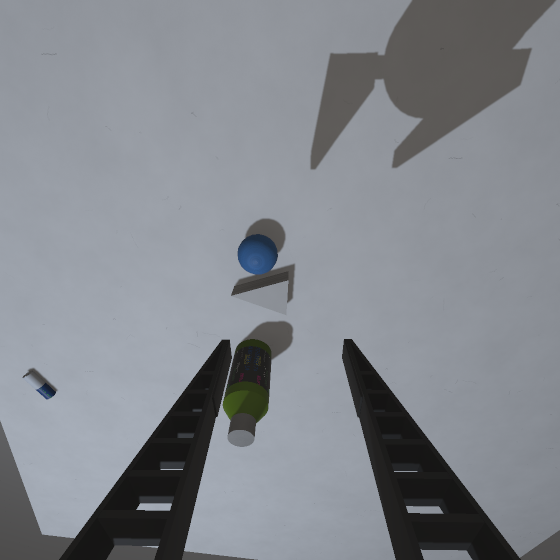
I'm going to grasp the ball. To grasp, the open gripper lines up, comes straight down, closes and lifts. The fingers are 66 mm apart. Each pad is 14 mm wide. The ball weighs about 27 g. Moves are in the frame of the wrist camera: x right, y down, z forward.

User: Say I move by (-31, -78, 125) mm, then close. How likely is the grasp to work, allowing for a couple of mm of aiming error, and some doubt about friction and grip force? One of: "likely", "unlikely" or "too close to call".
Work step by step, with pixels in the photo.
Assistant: Open fingertips: (222, 243) and (285, 243)
Their height above the table: 33 mm
Way in: clear.
The fingers overlap it by 9 mm from their tips.
They meet a corner or a slope.
That's too steep for friction to hold.
Answer: unlikely
